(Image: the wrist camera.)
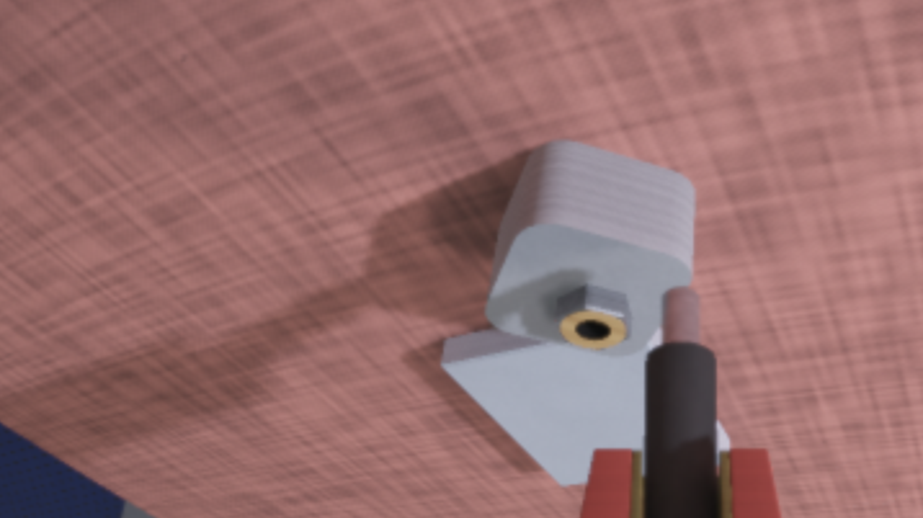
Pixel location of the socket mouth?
[593, 330]
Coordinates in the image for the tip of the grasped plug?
[680, 293]
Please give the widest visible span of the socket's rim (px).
37
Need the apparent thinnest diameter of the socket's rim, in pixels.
21
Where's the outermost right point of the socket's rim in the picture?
[611, 331]
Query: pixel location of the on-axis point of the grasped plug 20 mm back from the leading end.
[680, 417]
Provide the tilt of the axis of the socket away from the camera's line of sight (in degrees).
55.2
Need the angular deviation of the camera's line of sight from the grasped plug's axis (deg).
56.1
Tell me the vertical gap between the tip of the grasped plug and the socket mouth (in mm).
5.4
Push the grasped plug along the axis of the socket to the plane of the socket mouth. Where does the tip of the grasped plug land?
[681, 263]
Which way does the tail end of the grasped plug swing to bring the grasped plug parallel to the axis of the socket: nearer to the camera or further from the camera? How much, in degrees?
3.2° nearer
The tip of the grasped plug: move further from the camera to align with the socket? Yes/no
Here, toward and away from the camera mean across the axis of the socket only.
yes
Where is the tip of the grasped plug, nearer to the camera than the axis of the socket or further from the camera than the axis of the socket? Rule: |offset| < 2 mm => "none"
nearer
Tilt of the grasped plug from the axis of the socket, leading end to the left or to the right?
left
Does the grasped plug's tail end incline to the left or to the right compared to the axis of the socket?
right
